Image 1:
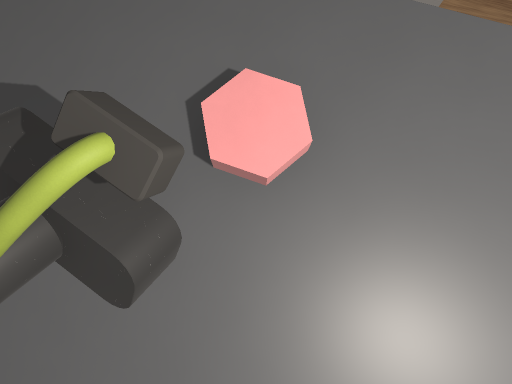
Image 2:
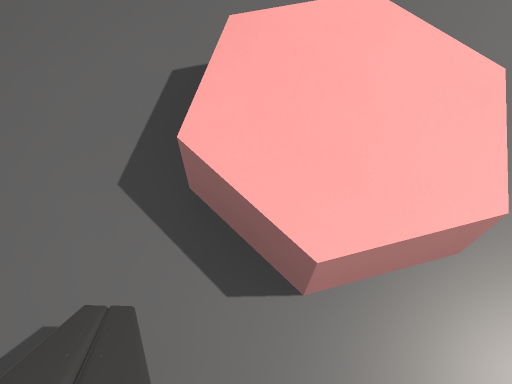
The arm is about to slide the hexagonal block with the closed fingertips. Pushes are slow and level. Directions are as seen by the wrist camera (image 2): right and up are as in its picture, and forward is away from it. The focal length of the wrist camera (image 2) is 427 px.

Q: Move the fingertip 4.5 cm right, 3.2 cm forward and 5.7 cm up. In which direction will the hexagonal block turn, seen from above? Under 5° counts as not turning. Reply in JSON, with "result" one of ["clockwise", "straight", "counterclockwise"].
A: {"result": "clockwise"}
